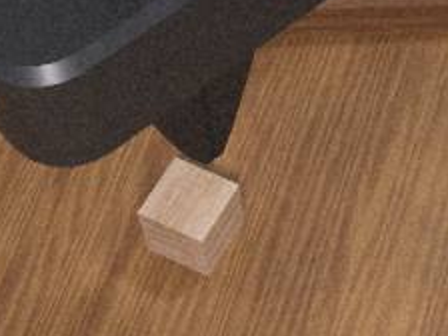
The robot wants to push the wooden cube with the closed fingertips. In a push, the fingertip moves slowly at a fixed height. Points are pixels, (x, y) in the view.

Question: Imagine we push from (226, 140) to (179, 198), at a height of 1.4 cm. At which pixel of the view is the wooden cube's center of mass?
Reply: (192, 217)

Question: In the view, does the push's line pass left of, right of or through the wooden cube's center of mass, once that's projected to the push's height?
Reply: Left of it

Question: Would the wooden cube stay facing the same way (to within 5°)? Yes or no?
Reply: No
